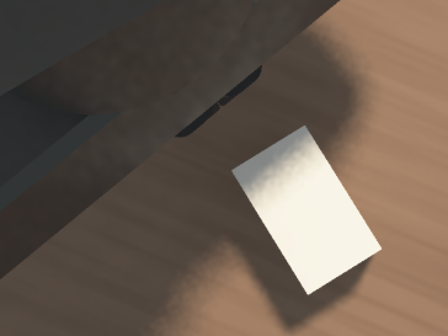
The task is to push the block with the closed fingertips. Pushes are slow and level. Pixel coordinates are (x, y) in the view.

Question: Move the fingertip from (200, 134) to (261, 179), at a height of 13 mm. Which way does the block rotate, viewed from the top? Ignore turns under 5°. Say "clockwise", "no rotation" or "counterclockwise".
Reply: no rotation
